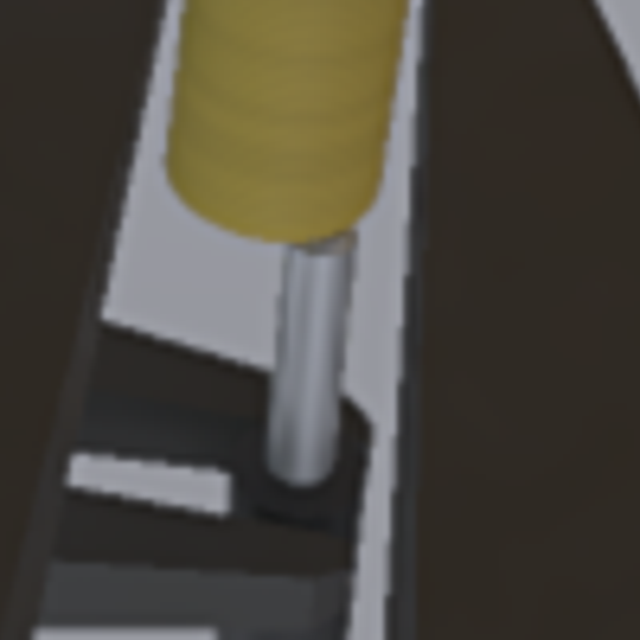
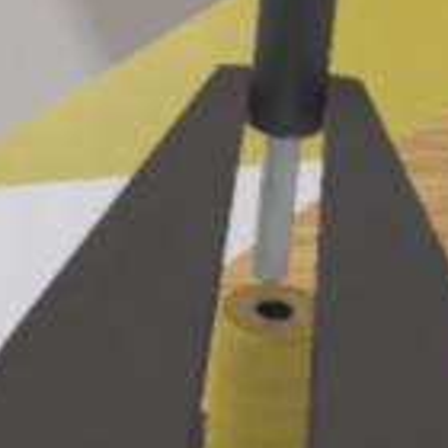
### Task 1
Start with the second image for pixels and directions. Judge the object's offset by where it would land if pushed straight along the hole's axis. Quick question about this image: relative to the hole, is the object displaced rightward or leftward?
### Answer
It's displaced leftward.

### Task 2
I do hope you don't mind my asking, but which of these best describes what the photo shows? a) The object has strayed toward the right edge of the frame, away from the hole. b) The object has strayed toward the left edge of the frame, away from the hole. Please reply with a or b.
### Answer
b

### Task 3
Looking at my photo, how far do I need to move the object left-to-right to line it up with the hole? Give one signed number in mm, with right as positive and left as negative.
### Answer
+1 mm

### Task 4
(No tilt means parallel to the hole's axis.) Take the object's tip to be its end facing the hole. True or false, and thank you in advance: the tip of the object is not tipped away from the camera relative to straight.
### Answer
True

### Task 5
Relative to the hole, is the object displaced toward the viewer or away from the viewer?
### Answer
Away from the viewer

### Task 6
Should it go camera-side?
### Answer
Yes.
